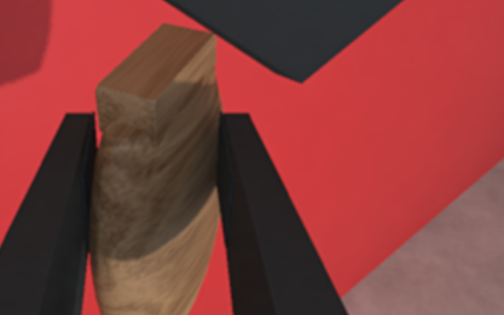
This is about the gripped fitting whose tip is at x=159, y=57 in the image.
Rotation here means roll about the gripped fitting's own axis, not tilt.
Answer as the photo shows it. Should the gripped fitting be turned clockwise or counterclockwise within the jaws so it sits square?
counterclockwise
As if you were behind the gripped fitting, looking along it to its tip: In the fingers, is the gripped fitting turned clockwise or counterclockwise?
counterclockwise
